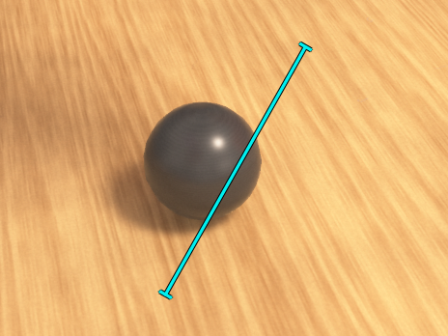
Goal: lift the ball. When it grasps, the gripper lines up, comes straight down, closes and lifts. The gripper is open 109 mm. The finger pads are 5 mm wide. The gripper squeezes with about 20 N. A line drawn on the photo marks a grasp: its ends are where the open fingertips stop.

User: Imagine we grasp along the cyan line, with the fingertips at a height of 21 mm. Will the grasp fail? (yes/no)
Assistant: yes
